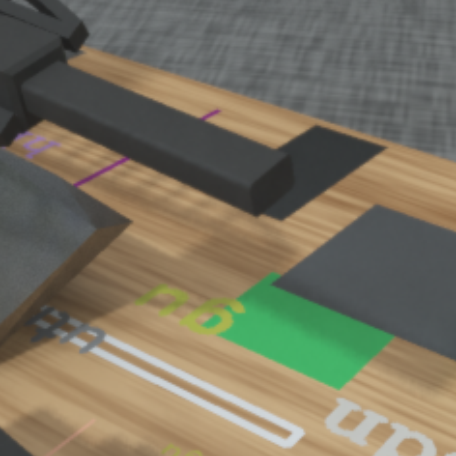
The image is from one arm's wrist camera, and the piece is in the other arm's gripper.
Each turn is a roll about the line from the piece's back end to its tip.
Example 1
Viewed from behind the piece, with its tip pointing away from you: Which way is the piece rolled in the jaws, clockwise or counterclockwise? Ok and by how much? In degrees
counterclockwise, 20.3°
